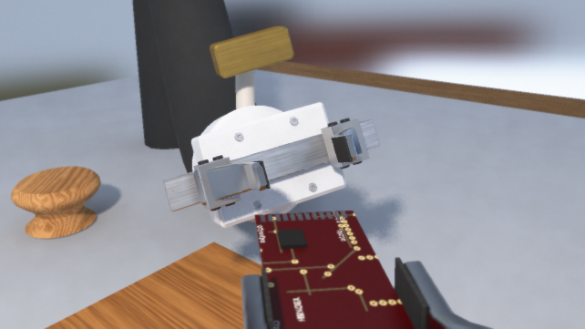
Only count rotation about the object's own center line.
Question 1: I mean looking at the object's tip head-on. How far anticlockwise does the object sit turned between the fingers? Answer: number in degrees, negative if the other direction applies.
+3
